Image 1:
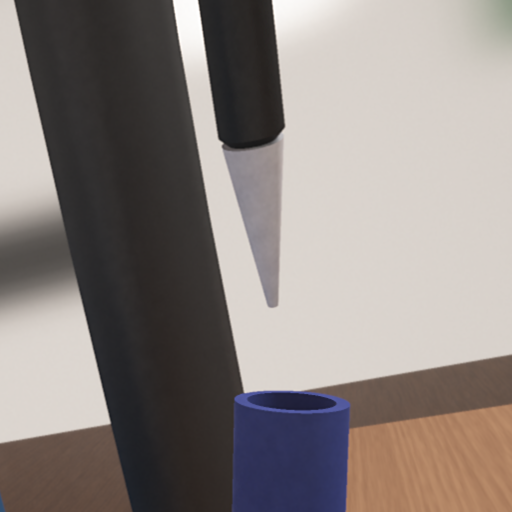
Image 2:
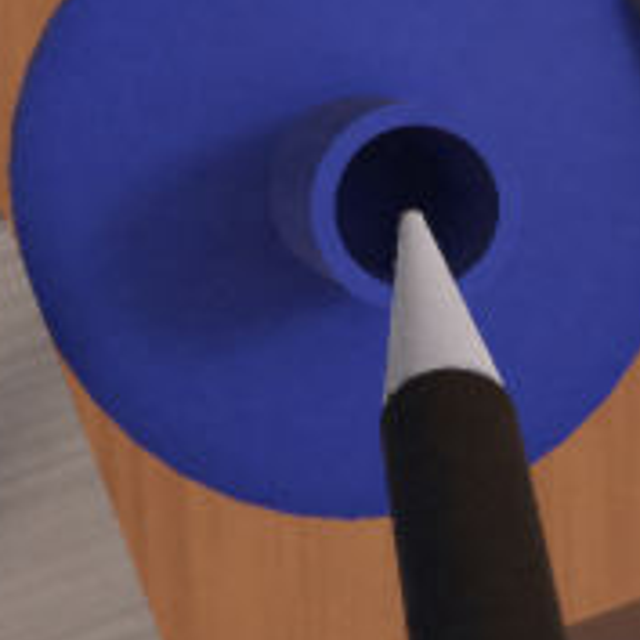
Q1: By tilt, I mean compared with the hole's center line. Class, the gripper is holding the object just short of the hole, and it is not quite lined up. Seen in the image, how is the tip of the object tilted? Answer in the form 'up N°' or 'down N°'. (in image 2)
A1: up 26°
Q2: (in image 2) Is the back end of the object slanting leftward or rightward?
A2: It slants leftward.
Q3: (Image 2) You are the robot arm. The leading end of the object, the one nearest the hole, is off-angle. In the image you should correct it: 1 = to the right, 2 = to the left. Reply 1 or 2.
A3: 2
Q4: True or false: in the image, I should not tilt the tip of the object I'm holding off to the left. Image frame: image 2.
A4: False
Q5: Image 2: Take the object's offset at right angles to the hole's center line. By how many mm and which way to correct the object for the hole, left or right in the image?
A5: 2.5 mm right
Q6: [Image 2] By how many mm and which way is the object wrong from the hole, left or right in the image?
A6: 2.5 mm left
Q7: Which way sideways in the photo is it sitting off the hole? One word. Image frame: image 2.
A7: left
